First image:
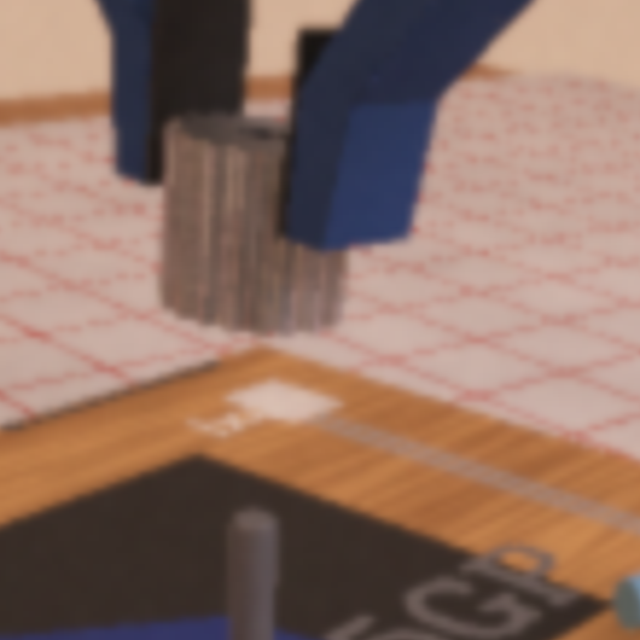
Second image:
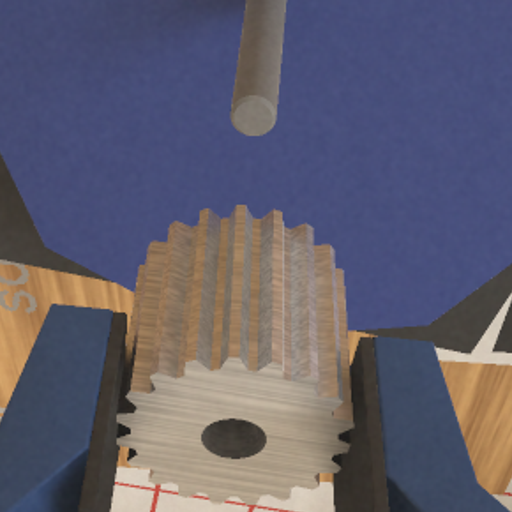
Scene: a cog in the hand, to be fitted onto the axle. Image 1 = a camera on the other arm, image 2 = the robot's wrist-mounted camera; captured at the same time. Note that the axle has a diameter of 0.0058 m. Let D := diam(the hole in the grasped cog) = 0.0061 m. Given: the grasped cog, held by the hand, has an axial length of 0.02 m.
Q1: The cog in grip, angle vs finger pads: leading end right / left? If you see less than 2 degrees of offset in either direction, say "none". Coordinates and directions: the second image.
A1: none

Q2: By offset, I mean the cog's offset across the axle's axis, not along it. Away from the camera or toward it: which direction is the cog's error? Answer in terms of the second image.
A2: Away from the camera.

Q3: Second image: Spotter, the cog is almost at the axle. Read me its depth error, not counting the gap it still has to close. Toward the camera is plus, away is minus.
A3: -2.0 mm

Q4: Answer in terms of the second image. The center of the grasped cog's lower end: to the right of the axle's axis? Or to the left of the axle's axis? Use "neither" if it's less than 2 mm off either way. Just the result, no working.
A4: neither

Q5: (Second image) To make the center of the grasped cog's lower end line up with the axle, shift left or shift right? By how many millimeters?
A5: 0.7 mm left

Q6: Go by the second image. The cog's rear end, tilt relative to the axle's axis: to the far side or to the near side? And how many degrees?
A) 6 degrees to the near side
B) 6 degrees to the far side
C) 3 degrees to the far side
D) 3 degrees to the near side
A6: D
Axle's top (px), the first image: (254, 517)
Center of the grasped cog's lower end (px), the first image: (250, 307)
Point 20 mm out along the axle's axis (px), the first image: (257, 367)
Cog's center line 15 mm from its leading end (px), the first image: (261, 181)
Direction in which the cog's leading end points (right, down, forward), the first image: [-0.12, 0.87, 0.47]
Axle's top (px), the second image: (253, 118)
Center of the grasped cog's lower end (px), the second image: (240, 289)
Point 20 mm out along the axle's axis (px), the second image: (240, 224)
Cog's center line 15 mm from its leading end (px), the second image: (235, 395)
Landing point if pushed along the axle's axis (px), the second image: (257, 133)
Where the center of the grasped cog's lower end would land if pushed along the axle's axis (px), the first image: (246, 523)

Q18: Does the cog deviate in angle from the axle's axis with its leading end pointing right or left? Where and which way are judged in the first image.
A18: Left
